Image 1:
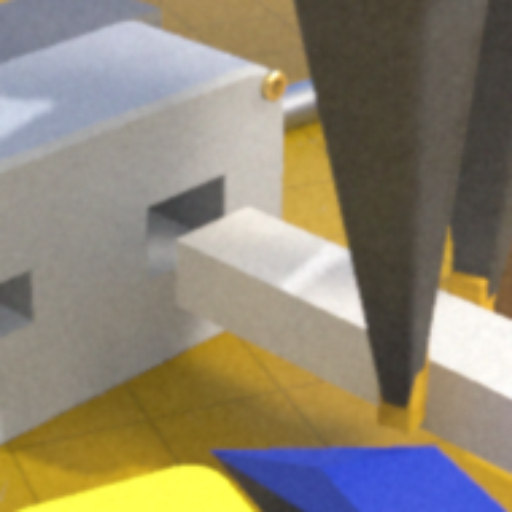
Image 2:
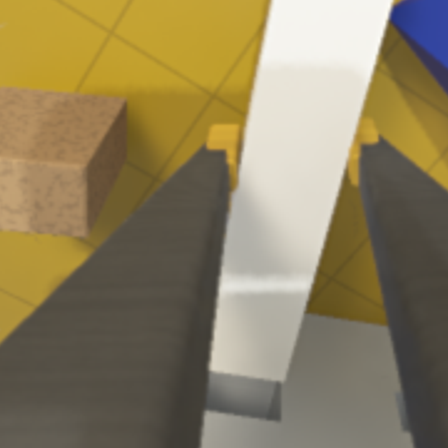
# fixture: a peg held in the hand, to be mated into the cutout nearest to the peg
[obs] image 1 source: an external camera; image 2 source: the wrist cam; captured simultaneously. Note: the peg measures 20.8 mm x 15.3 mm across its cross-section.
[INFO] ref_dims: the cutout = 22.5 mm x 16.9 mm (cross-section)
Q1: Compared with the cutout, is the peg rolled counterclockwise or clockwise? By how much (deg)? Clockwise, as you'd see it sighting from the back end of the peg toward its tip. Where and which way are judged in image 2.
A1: 0°
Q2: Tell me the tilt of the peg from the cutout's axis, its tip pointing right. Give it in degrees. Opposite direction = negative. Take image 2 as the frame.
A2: 0
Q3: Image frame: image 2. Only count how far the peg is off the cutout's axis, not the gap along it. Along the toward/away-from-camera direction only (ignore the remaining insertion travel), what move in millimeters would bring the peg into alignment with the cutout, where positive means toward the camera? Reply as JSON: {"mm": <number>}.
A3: {"mm": 4.0}
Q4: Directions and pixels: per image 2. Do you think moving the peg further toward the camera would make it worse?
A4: No
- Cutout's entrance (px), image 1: (187, 226)
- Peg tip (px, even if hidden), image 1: (209, 253)
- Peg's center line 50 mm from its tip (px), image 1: (393, 340)
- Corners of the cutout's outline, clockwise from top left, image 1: (146, 207), (225, 173), (225, 244), (148, 280)
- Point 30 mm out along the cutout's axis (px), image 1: (291, 274)
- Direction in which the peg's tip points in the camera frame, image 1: [-0.69, -0.36, 0.63]
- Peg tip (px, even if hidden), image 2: (242, 354)
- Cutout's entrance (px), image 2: (237, 385)
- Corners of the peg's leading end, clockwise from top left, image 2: (209, 329), (278, 340), (278, 380), (203, 369)
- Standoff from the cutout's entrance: 6.5 mm
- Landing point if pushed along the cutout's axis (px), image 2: (238, 372)
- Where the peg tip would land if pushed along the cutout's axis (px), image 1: (187, 243)
